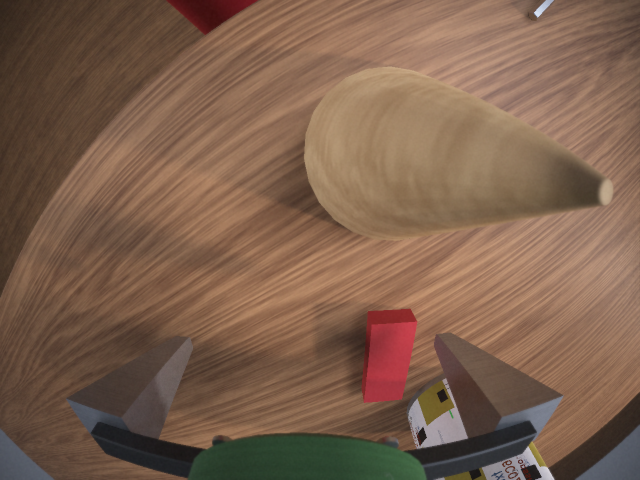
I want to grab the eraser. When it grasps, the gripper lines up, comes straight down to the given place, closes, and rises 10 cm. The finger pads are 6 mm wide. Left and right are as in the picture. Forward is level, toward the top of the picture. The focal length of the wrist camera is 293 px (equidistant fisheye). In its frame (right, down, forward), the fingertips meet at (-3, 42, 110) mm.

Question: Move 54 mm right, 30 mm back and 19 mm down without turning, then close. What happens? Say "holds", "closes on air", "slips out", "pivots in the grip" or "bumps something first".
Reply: closes on air

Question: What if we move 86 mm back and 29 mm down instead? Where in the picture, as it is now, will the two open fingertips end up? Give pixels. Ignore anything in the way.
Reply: (237, 416) and (392, 415)

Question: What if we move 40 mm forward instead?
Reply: (172, 254) and (452, 248)
